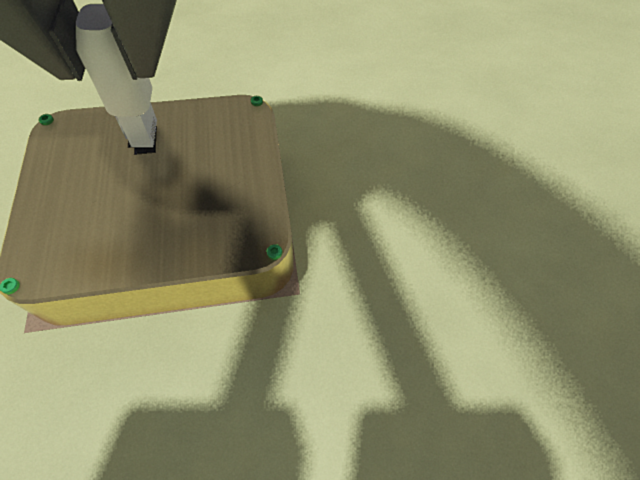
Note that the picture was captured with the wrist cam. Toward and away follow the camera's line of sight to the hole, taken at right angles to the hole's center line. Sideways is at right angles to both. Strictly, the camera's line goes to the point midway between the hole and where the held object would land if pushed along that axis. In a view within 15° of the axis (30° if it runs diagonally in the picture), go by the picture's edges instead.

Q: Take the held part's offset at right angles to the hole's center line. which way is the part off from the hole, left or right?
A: right
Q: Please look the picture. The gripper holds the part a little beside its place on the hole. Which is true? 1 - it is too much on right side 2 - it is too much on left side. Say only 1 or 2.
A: 1
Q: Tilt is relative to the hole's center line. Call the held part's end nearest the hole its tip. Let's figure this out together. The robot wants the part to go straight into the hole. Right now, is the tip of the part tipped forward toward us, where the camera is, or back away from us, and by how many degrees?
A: Back away from us, 2 degrees.
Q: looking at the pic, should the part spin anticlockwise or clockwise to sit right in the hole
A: anticlockwise
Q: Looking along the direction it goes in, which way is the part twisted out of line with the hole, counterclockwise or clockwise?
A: It's twisted 5° clockwise out of line.
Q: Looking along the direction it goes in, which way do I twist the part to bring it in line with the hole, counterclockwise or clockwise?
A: Twist it 5° counterclockwise.
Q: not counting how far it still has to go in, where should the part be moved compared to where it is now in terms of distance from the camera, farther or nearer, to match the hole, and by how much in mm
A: nearer, 1.4 mm
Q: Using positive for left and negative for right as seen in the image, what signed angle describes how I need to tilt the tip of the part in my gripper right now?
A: -2°
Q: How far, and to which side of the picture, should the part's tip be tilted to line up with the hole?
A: 2° to the right
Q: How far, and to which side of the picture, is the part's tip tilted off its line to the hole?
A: 2° to the left
